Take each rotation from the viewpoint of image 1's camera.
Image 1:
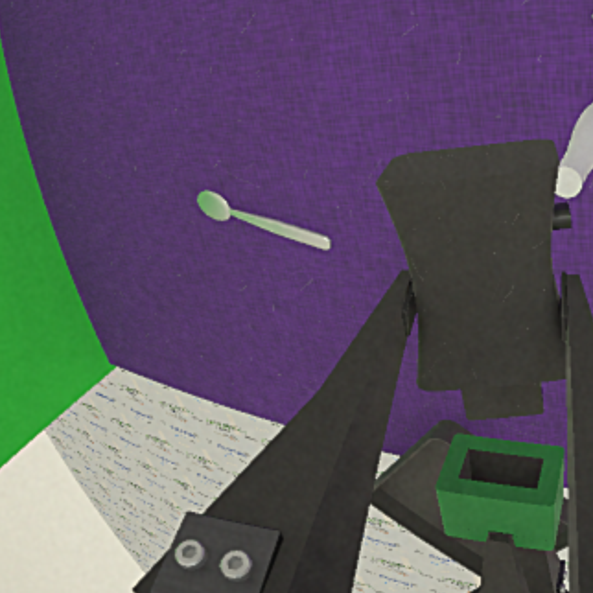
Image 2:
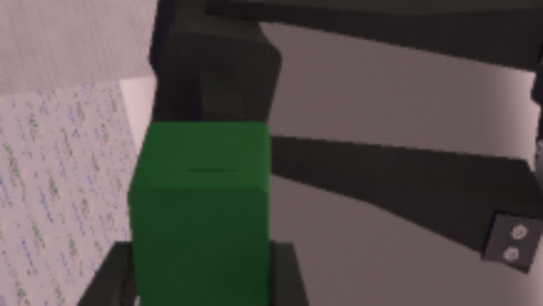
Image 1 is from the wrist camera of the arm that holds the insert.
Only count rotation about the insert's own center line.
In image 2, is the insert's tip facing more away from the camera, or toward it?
Toward
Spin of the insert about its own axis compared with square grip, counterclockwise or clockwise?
Counterclockwise
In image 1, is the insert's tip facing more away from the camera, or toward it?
Away
